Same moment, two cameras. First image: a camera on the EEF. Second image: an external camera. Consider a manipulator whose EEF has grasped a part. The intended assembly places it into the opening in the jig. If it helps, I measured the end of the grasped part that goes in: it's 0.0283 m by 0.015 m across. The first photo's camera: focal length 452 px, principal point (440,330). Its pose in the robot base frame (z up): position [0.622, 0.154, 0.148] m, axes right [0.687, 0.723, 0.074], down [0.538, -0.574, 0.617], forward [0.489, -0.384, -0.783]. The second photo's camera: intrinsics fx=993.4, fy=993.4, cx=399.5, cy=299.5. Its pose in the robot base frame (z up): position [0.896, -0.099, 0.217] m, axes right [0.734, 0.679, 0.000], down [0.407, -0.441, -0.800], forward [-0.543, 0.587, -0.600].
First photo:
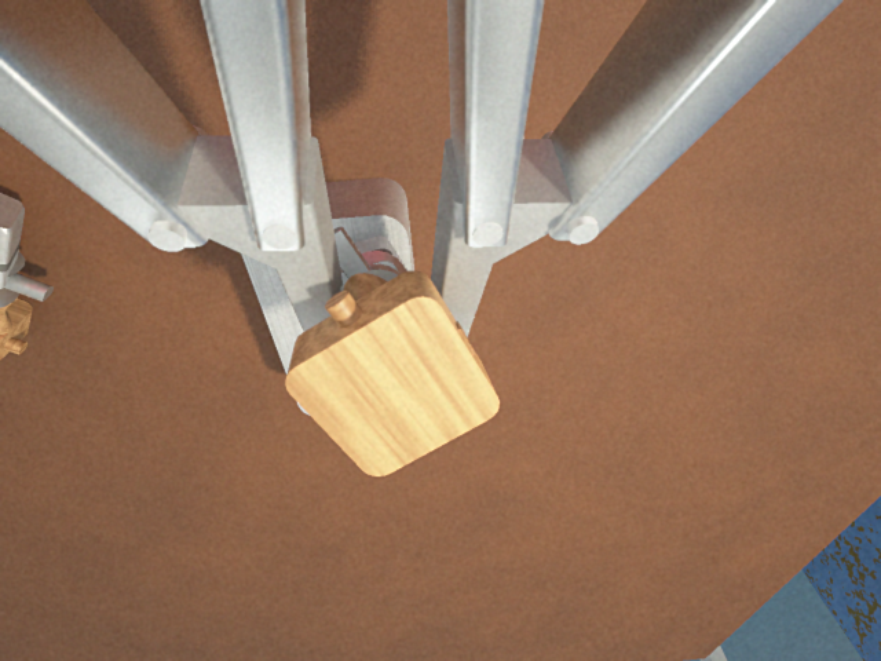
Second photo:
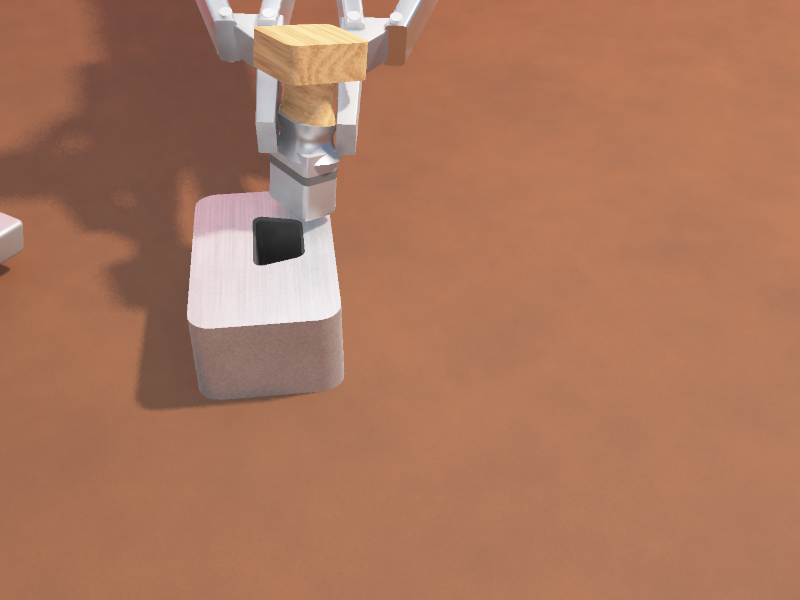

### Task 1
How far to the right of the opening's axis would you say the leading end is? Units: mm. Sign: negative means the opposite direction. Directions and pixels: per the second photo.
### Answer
9.8
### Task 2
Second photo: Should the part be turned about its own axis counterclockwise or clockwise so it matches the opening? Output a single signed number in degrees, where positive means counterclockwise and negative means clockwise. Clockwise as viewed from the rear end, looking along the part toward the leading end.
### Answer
-24
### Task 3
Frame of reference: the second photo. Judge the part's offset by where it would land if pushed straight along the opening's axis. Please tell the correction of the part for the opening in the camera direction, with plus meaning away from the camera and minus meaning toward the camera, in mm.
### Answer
-15.2 mm
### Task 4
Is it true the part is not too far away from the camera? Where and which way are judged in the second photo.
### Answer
No
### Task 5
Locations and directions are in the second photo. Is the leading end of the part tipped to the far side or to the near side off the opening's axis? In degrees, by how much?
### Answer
10 deg to the near side
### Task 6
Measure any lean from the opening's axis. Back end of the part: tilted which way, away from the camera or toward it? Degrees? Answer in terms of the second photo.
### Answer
Away from the camera, 10°
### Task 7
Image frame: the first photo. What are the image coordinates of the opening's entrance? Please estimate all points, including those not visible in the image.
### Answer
(358,314)
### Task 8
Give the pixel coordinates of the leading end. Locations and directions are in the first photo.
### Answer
(382,276)
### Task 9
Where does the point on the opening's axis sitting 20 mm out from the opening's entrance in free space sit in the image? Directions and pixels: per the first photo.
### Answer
(353,355)
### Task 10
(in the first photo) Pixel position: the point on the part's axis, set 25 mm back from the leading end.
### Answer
(387,312)
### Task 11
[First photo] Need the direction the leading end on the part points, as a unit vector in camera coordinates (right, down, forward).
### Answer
[-0.16, -0.46, 0.87]
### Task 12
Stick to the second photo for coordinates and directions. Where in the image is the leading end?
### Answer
(304,205)
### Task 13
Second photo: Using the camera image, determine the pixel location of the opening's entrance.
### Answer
(278,239)
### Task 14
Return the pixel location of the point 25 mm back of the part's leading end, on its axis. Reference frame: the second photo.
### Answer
(306,137)
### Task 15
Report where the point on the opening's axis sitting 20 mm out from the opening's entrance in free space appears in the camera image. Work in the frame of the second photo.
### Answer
(273,188)
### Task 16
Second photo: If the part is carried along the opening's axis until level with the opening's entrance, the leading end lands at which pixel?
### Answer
(304,213)
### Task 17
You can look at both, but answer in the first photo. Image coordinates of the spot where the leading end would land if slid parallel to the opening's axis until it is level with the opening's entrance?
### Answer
(382,270)
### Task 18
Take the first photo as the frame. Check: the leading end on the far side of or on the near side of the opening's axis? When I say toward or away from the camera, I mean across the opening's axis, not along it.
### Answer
Near side
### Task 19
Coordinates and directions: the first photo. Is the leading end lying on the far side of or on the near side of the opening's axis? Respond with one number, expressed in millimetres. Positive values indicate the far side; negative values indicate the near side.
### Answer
-17.0
